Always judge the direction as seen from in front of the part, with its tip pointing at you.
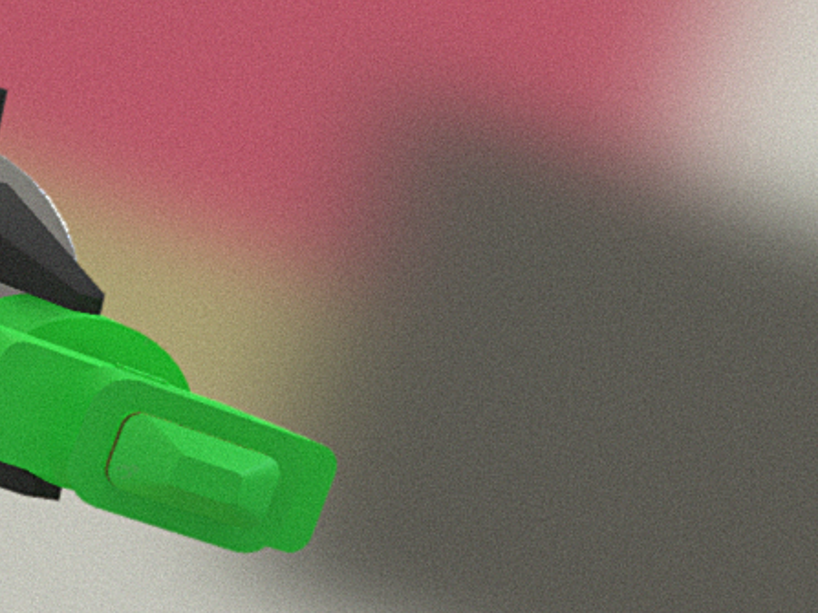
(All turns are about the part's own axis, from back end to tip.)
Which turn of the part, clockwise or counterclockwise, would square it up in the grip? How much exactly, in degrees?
Counterclockwise, 8°
